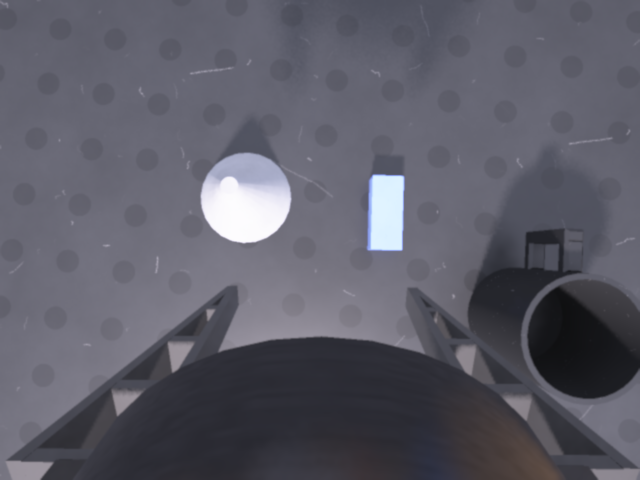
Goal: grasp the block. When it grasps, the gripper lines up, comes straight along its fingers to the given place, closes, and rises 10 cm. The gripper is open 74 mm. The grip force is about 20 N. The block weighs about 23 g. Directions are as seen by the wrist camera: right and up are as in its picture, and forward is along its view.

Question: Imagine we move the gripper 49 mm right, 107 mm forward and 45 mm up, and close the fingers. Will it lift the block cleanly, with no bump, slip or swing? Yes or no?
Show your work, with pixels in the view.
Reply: Open fingertips: (337, 212) and (436, 213)
Their height above the table: 26 mm
Way in: clear.
Between the pads: nothing. They close 6 mm short of it.
Answer: No

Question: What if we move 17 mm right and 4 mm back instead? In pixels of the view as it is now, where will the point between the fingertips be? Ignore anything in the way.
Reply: (362, 298)

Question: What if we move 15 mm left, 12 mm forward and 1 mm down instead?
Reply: (290, 295)

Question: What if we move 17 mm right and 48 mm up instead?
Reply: (361, 188)

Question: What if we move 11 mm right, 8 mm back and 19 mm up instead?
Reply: (348, 253)

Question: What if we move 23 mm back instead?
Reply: (322, 305)

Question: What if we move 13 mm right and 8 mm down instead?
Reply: (350, 313)

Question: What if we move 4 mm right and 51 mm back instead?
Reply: (336, 324)

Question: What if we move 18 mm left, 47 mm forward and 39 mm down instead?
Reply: (290, 351)
